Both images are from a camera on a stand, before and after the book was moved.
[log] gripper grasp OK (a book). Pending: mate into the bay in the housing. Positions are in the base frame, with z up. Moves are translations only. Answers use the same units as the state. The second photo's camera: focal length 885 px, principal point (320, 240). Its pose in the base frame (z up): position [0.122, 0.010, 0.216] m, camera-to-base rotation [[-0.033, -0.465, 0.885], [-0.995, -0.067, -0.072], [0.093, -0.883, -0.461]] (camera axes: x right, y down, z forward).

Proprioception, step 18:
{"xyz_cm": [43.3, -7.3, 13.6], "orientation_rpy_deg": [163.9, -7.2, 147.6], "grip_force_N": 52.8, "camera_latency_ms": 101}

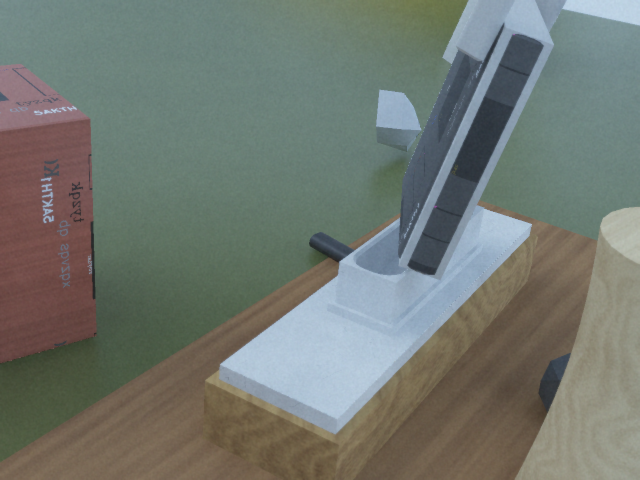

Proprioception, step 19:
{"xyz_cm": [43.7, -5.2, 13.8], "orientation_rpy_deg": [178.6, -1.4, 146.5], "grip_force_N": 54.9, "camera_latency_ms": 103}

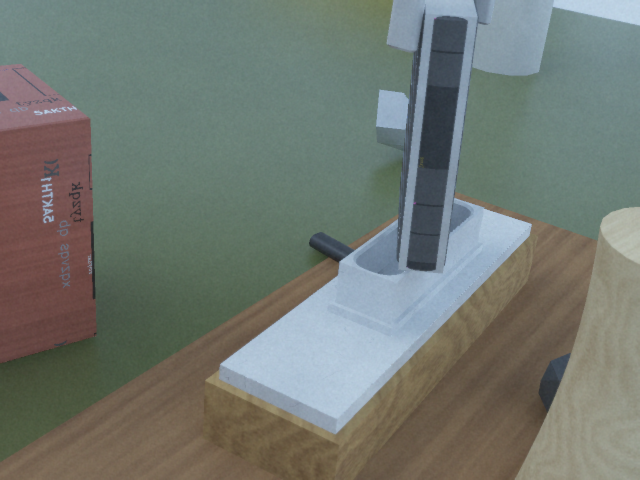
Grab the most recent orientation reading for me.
[178.6, -1.4, 146.5]
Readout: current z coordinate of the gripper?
13.8 cm
